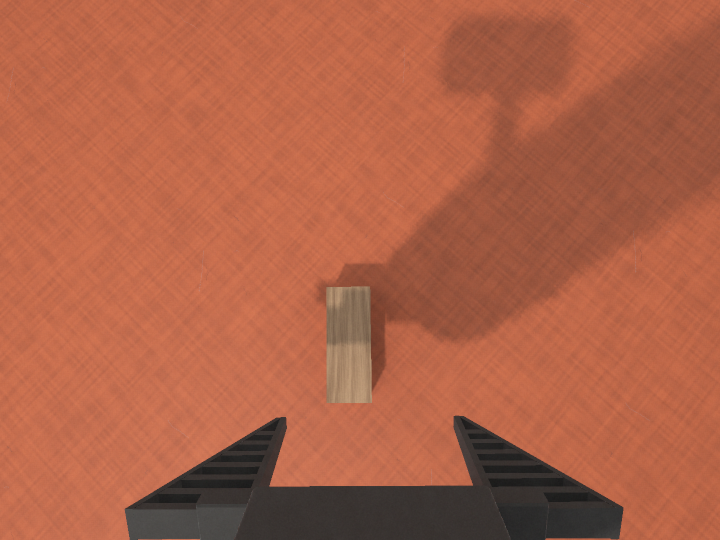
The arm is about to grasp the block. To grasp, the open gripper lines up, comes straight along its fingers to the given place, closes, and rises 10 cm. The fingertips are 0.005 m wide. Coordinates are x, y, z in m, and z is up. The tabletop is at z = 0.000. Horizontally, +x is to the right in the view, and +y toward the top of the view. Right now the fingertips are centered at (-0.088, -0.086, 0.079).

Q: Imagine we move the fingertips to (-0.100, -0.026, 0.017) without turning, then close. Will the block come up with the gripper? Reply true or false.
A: true

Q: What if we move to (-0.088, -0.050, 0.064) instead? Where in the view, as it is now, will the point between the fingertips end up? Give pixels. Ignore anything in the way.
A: (369, 331)

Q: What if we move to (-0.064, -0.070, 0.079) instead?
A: (428, 382)
